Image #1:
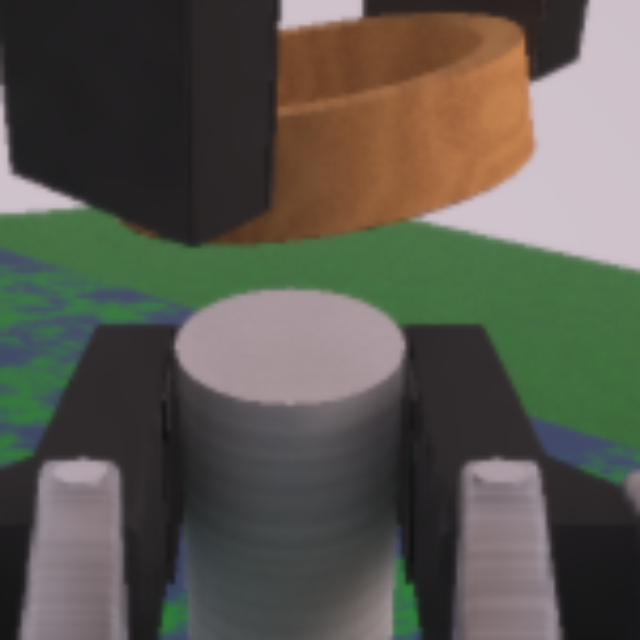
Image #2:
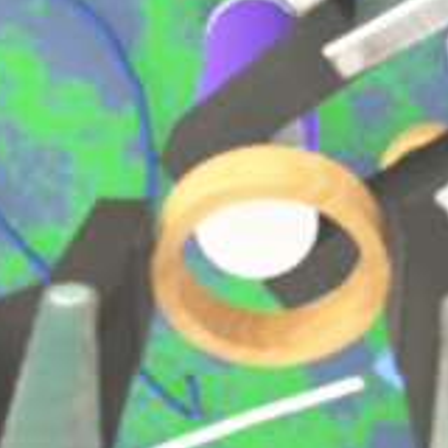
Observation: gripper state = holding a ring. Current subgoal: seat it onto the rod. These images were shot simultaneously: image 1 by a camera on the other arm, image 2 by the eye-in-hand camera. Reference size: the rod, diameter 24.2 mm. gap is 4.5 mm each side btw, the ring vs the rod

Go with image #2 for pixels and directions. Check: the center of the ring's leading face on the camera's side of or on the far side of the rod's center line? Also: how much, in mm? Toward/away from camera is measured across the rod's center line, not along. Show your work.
Image #2: leading end at (271, 241), rod at (256, 223)
Image #1: leading end at (322, 174), rod at (290, 343)
Let g be the gap along the axis, d the offset away from image #2's camera, and s the offset to the right in image #2
s ≈ 2.7 mm
In image #2 it looks 3.3 mm out along the axis: 0.4 g + 0.92 d - 0.02 s = 3.3
In image #1 it looks 16.1 mm out along the axis: 0.86 g + 0.3 d - 0.41 s = 16.1
Solving: g = 22.1 mm, d = -6.0 mm
Answer: 6.0 mm to the camera's side

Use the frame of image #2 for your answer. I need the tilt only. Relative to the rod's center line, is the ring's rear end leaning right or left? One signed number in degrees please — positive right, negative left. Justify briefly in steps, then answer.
Leading end at (271, 241)
10 mm back along its center line: (270, 277)
If it were straight, that would be at (272, 265)
The difference has a component of 1.8 px left
At about 5.86 px/mm, that's 1.8 / 5.86 = 0.3 mm
Its rear end leans asin(0.3 / 10) = 2° that way, so its leading end points right
Answer: -2

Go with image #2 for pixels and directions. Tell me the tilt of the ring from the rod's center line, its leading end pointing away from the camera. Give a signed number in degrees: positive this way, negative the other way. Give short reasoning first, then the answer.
If it were straight, the ring would be seen about 25° from end-on
It's seen about 37° from end-on
Its rear end leans 37 - 25 = 12° away from the camera, so its leading end points towards the camera
Answer: -12
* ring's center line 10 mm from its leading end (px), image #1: (306, 71)
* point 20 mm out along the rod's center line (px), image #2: (256, 266)
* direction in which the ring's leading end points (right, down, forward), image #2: [0.01, -0.60, 0.80]
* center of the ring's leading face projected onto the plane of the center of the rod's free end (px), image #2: (269, 195)
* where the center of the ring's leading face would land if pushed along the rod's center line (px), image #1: (320, 370)
